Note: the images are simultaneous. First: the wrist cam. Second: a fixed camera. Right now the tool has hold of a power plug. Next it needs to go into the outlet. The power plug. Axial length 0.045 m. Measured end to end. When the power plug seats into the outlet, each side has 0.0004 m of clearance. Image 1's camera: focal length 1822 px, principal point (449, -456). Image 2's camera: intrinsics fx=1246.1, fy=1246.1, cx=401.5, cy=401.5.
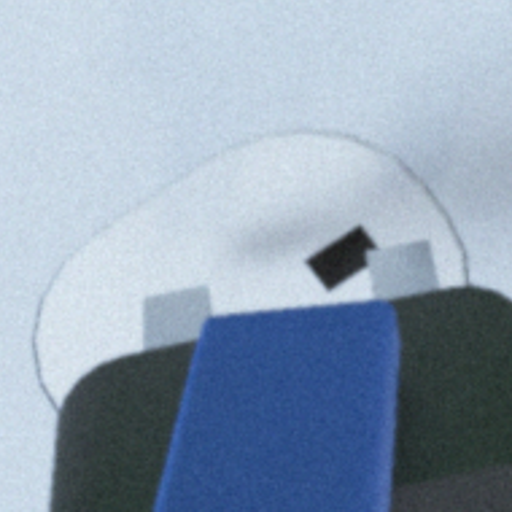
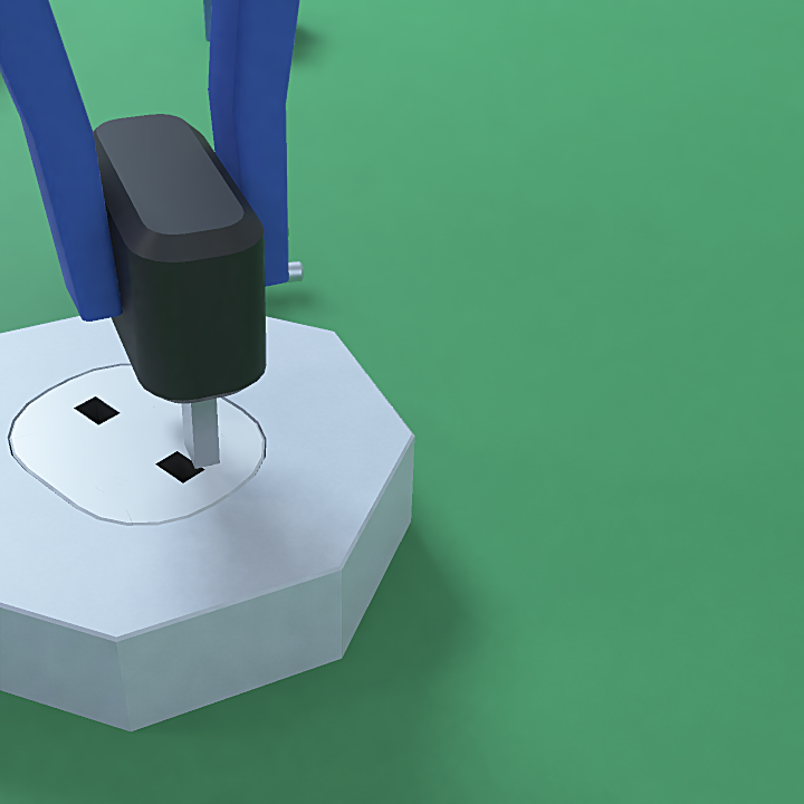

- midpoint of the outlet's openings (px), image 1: (254, 316)
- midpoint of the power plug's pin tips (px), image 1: (290, 282)
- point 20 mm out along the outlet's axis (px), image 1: (263, 454)
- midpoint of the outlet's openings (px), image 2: (137, 437)
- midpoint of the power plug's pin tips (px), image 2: (183, 416)
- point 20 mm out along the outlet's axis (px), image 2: (124, 340)
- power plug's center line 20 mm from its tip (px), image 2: (176, 315)
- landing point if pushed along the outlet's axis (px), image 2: (186, 443)
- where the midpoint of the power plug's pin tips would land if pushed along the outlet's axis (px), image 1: (286, 247)
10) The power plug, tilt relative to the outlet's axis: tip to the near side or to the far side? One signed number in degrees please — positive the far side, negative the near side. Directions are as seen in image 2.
0
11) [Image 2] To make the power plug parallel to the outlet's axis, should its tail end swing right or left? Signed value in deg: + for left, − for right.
1
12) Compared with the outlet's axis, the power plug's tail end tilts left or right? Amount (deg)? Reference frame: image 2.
right, 1°
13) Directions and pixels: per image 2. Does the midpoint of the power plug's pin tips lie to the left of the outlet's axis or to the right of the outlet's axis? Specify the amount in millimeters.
right, 7.9 mm
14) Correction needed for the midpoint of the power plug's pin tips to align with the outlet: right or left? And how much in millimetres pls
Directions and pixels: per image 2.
left, 7.9 mm
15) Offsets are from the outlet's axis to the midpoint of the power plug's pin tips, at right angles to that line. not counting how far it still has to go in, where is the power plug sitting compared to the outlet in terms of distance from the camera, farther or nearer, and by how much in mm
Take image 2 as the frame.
nearer, 3.0 mm
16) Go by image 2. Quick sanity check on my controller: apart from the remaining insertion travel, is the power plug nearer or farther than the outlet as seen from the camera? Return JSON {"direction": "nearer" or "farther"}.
{"direction": "nearer"}
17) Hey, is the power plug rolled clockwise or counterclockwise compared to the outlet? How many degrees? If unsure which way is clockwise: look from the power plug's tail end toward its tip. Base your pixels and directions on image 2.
clockwise, 25°
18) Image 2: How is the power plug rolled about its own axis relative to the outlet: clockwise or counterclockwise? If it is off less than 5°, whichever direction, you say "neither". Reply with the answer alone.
clockwise
